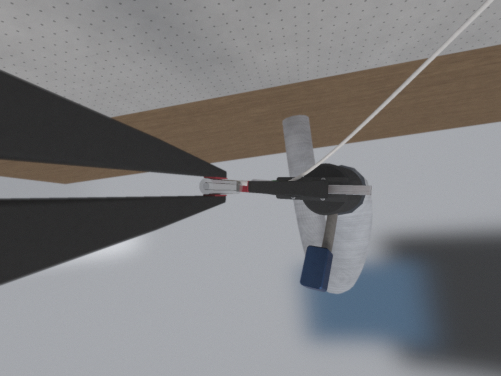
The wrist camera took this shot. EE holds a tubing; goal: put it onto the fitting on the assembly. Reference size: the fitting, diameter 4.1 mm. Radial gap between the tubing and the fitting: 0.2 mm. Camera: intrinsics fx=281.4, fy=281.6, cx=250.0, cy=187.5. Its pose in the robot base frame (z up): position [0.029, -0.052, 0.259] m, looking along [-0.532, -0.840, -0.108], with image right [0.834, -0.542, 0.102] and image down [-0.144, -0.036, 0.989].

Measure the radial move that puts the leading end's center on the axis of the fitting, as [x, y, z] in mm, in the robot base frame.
[0.6, 0.1, -3.2]
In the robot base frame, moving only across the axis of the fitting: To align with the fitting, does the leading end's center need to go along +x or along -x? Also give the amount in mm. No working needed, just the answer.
+x, 0.6 mm
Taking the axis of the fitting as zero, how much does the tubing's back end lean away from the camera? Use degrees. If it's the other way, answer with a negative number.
-7.7
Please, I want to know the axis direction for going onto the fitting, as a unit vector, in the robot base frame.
[0.00, -1.00, -0.02]
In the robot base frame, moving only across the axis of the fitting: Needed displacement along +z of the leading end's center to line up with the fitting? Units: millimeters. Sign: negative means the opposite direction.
-3.2
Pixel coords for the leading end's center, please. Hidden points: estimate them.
(236, 187)
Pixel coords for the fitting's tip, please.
(238, 182)
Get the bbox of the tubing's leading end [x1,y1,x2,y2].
[230, 180, 242, 194]
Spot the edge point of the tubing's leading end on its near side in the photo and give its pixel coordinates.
(242, 187)
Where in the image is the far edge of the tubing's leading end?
(230, 187)
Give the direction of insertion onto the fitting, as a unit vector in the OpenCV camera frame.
[0.54, 0.02, 0.84]
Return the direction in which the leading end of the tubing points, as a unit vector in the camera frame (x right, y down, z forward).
[0.42, 0.01, 0.91]
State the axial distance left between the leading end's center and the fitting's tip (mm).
2.4 mm
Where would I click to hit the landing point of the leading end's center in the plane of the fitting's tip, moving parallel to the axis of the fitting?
(238, 187)
